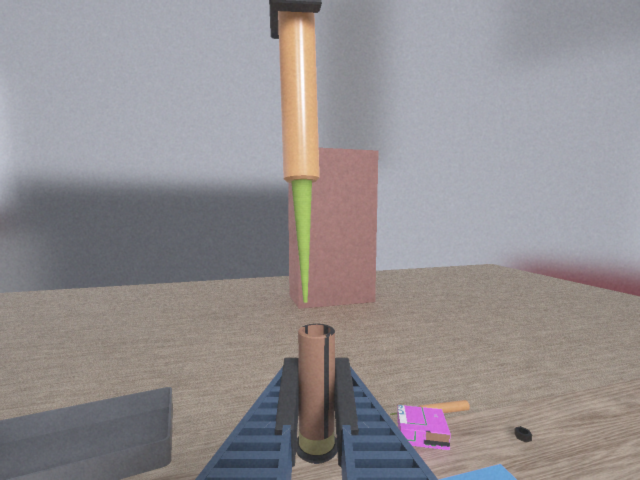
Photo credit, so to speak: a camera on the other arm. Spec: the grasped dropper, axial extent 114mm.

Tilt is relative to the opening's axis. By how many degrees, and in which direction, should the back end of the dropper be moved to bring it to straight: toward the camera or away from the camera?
5°, toward the camera
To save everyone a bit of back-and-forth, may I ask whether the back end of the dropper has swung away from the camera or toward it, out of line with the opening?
Away
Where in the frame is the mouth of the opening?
(316, 329)
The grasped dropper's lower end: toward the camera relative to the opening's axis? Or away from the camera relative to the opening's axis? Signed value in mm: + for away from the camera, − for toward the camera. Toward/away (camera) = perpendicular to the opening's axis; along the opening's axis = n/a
-1.4
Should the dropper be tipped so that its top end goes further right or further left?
right
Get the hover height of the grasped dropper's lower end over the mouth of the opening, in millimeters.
11.0 mm
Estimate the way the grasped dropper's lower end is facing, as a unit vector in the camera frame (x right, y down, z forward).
[0.03, 1.00, 0.02]
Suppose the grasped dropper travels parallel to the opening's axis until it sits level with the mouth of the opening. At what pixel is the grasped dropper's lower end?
(305, 331)
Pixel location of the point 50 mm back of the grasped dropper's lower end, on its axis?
(301, 162)
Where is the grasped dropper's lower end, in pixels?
(305, 302)
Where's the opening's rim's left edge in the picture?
(302, 330)
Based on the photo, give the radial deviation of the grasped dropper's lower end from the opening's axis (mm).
4.3 mm
